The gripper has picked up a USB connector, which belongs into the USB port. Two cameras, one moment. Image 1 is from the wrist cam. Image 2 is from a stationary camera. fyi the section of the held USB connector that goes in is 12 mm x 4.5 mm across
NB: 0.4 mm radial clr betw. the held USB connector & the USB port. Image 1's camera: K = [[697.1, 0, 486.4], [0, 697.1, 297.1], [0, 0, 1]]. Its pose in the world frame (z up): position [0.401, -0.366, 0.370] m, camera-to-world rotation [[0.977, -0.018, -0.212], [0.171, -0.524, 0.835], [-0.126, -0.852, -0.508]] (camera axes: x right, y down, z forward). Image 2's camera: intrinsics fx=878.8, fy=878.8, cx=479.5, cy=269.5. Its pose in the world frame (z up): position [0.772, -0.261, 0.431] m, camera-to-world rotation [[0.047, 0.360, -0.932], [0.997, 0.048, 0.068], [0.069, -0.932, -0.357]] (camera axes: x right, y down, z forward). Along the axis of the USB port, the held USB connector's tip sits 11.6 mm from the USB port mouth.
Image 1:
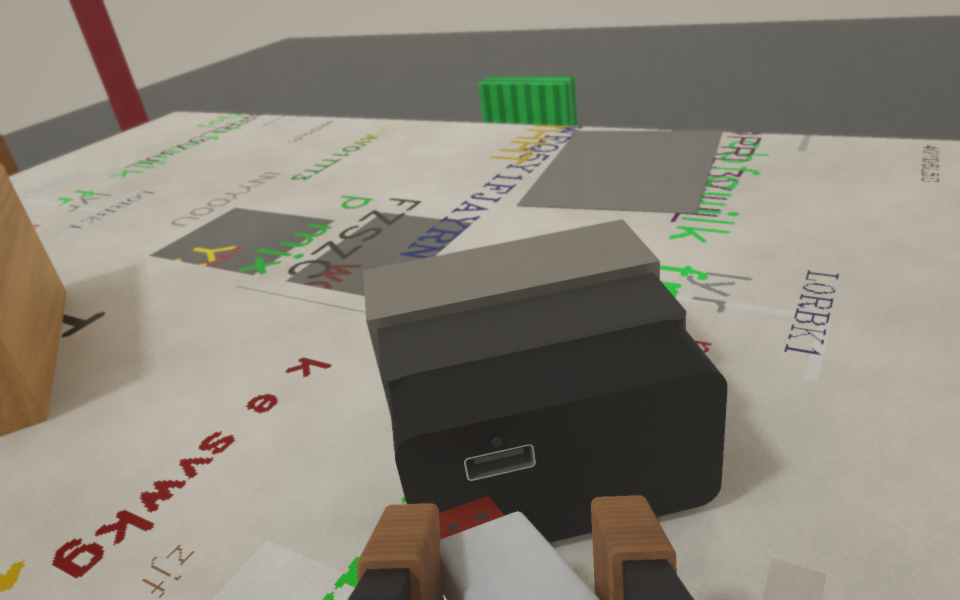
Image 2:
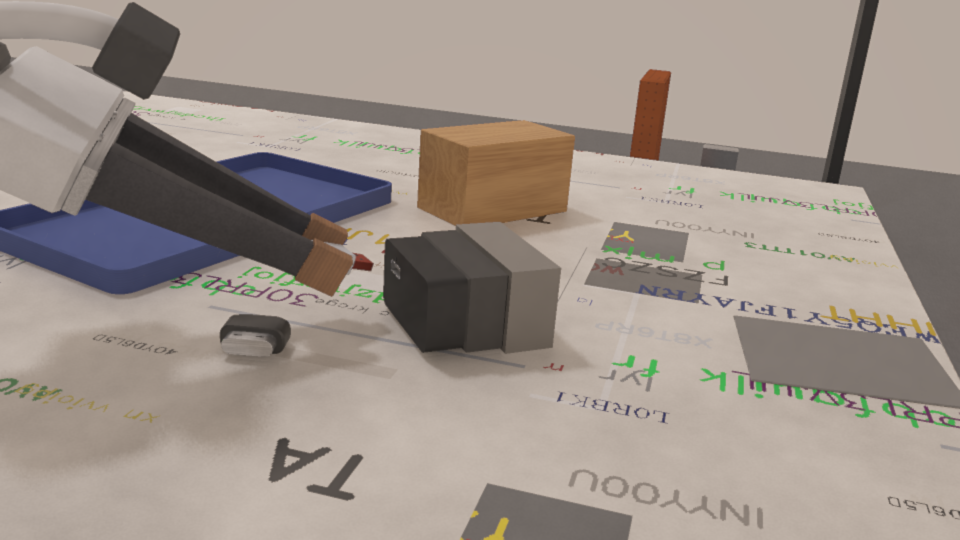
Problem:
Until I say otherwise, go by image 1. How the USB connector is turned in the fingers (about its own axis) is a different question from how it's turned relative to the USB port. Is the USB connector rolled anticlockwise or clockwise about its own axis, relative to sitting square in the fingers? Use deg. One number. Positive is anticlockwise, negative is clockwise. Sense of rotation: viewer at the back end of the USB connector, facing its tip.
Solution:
7
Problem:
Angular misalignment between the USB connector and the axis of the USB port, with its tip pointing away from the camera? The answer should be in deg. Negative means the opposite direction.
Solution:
17
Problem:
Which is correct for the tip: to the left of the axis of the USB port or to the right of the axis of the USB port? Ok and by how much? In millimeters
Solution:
9.5 mm left
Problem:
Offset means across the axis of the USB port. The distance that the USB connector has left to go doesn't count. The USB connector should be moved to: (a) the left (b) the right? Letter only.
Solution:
b
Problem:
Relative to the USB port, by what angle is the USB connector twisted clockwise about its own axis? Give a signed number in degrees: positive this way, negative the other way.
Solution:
2
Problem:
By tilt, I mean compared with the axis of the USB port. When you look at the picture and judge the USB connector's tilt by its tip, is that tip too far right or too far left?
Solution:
The tip is too far left.
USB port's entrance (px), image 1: (500, 462)
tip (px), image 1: (458, 517)
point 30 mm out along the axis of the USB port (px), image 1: (539, 598)
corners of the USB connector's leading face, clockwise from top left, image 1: (423, 518), (488, 494), (492, 517), (428, 541)
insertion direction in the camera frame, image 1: [-0.18, -0.48, 0.86]
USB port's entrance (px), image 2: (395, 269)
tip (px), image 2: (367, 262)
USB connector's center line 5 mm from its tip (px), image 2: (358, 261)
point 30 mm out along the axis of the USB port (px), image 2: (334, 274)
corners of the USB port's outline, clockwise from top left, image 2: (391, 259), (400, 268), (399, 279), (391, 269)
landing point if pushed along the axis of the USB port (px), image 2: (389, 260)
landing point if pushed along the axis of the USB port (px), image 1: (449, 470)
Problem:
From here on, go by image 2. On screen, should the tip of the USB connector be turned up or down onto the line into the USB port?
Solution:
up
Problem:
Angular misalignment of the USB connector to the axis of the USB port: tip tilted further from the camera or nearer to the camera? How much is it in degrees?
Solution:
19° further
